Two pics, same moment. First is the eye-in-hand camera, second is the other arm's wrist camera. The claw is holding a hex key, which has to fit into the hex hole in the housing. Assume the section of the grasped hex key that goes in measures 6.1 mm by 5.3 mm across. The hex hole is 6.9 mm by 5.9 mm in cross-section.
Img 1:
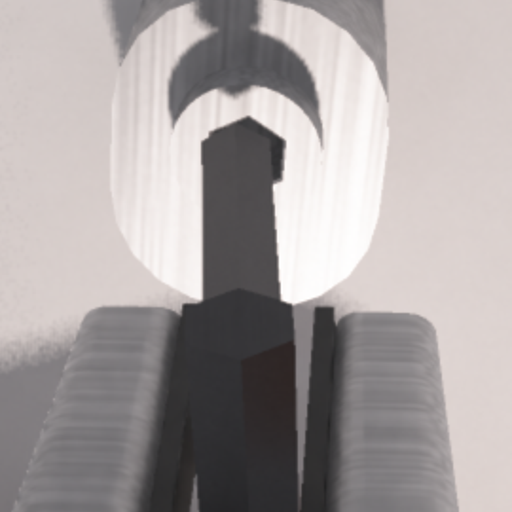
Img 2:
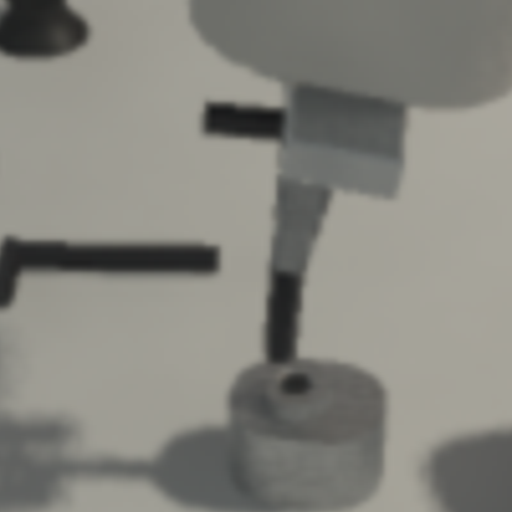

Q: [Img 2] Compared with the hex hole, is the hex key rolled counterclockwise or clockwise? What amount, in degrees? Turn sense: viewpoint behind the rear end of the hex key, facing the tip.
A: counterclockwise, 6°
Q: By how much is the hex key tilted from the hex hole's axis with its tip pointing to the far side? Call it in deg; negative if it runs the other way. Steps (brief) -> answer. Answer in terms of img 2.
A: Tip at (279, 356)
10 mm back along its center line: (283, 309)
If it were straight, that would be at (279, 312)
The difference has a component of 2.9 px to the far side
At about 3.48 px/mm, that's 2.9 / 3.48 = 0.8 mm
Its rear end leans asin(0.8 / 10) = 5° that way, so its tip points to the near side
Answer: -5
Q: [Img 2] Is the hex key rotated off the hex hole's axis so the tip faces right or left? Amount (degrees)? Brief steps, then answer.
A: Tip at (279, 356)
10 mm back along its center line: (283, 309)
If it were straight, that would be at (279, 312)
The difference has a component of 3.9 px right
At about 5.72 px/mm, that's 3.9 / 5.72 = 0.7 mm
Its rear end leans asin(0.7 / 10) = 4° that way, so its tip points left
Answer: left, 4°
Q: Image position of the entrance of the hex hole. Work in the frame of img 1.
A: (246, 156)
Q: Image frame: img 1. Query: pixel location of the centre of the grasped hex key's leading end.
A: (236, 155)
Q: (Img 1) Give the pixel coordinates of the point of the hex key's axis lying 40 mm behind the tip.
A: (249, 492)
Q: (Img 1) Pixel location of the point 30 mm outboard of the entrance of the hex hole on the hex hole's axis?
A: (216, 352)
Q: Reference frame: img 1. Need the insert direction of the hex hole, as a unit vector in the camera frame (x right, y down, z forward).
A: [-0.02, -0.60, 0.80]
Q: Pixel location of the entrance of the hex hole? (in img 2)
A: (295, 382)
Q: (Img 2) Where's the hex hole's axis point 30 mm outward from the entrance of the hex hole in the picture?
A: (297, 246)
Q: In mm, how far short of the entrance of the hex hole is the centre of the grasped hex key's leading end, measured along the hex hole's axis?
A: 6.0 mm
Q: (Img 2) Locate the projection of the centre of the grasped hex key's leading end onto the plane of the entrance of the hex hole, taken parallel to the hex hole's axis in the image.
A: (278, 382)
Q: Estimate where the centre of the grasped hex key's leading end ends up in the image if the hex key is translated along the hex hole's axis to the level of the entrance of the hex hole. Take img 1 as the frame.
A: (241, 123)
